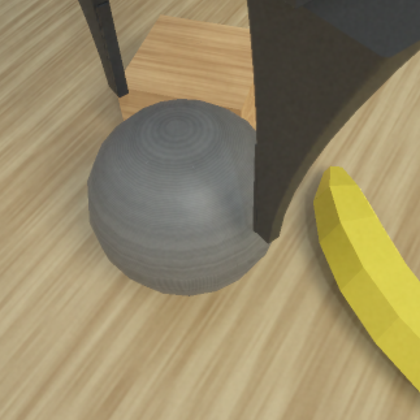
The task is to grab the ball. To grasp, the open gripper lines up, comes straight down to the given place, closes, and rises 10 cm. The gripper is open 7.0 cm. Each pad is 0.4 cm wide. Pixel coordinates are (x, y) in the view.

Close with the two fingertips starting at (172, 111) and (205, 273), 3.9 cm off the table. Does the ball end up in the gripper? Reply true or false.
true
